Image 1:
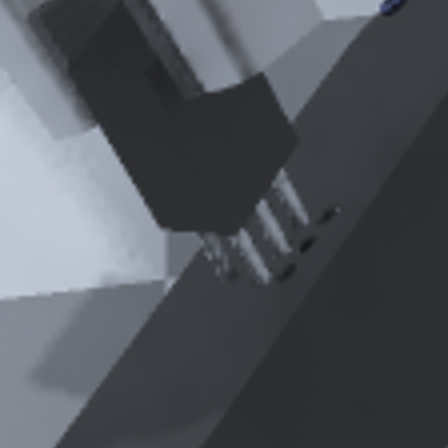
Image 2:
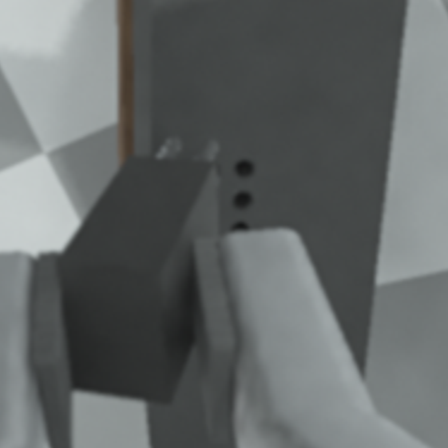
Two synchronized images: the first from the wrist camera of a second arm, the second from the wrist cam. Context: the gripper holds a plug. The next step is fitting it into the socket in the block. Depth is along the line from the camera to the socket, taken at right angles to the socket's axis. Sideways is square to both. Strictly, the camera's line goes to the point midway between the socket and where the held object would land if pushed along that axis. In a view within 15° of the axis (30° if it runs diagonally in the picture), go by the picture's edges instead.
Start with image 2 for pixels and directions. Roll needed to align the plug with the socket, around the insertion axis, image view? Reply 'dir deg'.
cw 4
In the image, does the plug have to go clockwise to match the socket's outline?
Yes.
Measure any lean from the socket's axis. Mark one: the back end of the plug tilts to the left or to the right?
left
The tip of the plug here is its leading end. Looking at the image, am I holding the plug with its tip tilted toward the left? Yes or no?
No
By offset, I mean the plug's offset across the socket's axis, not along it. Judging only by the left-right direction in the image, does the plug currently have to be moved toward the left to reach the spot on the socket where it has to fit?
No
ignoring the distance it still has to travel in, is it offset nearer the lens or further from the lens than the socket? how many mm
nearer the lens, 8 mm
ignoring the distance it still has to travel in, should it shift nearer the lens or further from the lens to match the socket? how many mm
further from the lens, 8 mm
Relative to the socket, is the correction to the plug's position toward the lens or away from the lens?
Away from the lens
